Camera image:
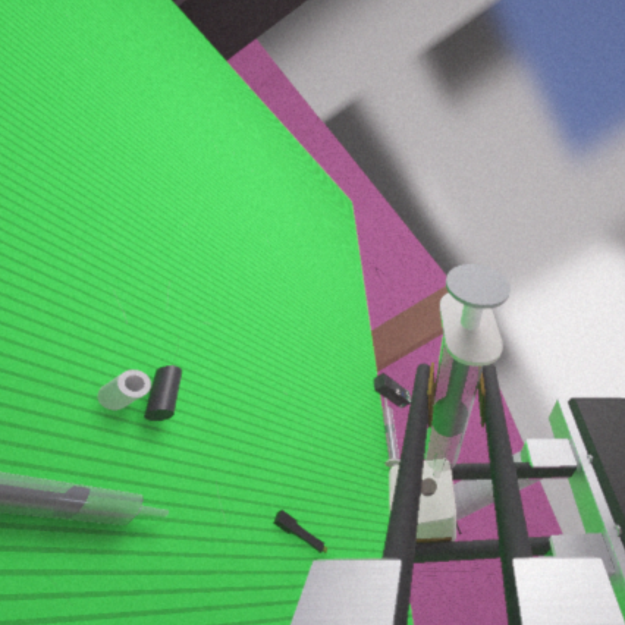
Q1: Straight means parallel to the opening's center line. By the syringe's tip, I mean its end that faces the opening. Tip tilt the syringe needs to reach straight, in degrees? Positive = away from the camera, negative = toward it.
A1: -2°
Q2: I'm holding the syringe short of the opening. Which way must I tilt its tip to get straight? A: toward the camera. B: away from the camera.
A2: A
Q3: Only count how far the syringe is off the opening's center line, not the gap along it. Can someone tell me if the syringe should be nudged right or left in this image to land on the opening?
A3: It should be nudged left.
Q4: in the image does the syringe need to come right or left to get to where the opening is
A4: left
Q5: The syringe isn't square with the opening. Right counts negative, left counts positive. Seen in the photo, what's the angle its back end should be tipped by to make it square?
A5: 8°
